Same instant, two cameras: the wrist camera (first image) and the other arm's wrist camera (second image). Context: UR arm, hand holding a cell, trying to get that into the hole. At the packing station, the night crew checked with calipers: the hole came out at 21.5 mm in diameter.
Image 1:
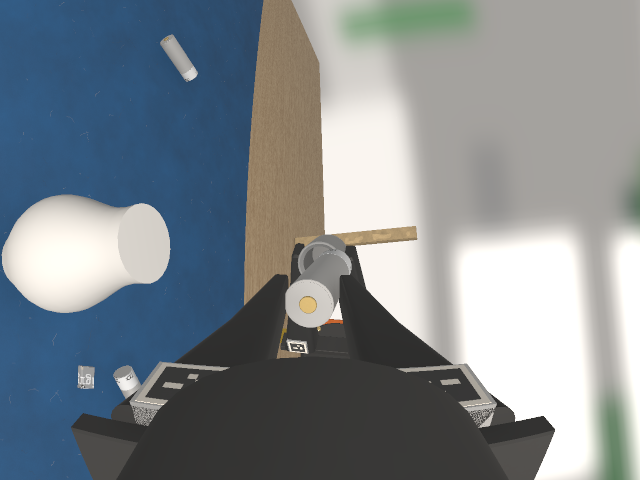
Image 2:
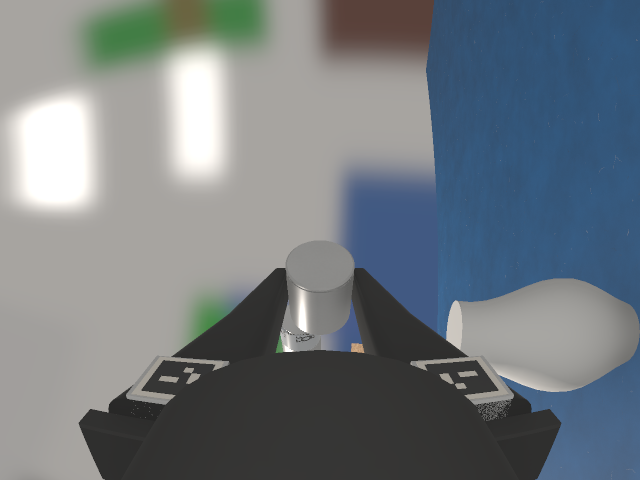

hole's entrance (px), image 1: (319, 264)
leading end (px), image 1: (334, 266)
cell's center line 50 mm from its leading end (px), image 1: (317, 290)
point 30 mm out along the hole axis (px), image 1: (309, 276)
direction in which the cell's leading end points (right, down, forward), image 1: [0.19, -0.15, 0.97]
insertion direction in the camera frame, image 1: [0.18, -0.16, 0.97]
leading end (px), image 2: (299, 318)
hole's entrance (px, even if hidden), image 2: (319, 310)
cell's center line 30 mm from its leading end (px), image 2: (302, 348)
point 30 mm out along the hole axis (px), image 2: (319, 342)
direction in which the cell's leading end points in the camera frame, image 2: [0.00, -0.73, -0.68]
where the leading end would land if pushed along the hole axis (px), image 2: (298, 308)
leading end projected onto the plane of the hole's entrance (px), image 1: (335, 263)
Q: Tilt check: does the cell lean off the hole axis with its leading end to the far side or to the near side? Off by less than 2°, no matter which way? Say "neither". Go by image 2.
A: neither
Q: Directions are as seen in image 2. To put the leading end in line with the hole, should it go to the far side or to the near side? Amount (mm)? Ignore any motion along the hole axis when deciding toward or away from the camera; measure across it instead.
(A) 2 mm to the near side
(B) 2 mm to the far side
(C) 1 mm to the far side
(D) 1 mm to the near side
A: A
